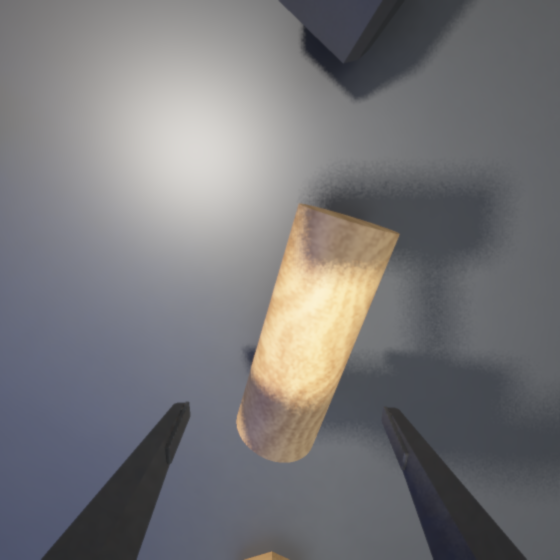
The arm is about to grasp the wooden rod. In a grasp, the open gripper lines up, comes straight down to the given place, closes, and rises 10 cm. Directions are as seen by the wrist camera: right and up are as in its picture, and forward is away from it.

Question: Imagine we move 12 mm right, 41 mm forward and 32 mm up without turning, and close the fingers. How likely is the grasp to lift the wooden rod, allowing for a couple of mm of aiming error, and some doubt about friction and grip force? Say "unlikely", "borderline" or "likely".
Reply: likely

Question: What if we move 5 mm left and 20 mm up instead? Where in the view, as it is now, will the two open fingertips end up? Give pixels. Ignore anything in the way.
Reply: (176, 352) and (368, 357)

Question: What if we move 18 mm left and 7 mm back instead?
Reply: (130, 417) and (334, 421)
